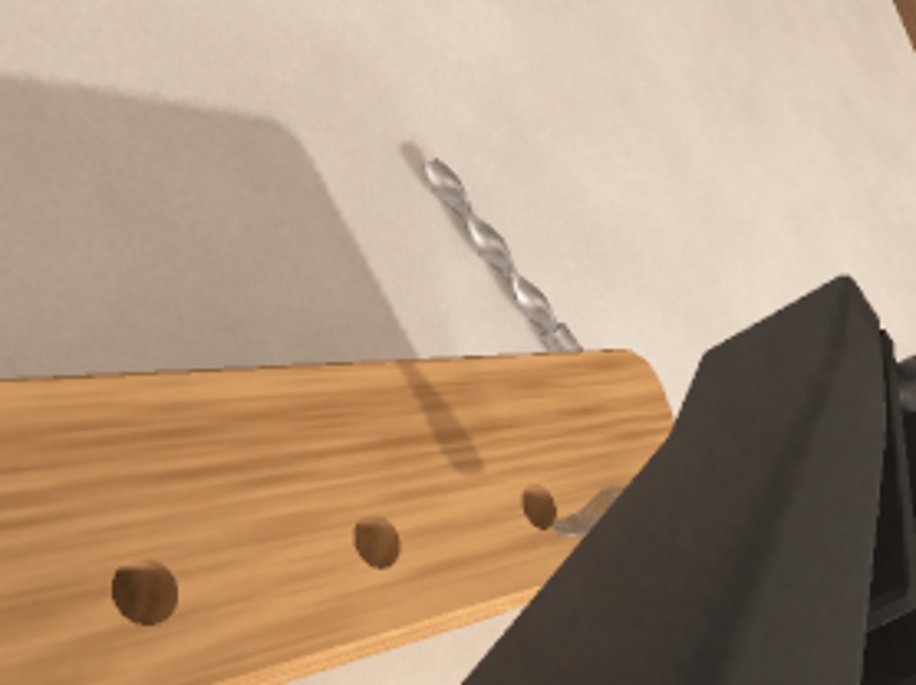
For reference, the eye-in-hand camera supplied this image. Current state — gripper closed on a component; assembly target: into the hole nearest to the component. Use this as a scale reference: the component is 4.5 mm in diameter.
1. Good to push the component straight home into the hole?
No. Tilt the component's tail end 3° away from the viewer, pivoting on its leading end. Shift the component 3.1 mm toward the top of the picture and 5.5 mm away from the viewer. Then guide it straight in.

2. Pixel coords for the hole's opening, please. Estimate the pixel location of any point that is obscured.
[539, 506]

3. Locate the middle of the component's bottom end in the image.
[567, 527]

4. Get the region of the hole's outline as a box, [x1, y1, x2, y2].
[521, 483, 556, 529]

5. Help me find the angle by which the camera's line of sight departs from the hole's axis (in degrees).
50°

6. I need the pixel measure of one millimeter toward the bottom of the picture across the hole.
9.3

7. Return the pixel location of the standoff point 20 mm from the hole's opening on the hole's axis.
[684, 446]

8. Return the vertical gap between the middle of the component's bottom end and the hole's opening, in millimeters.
6.8 mm

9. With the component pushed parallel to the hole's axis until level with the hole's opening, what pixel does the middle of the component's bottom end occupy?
[518, 547]

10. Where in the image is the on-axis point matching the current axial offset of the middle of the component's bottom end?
[586, 486]
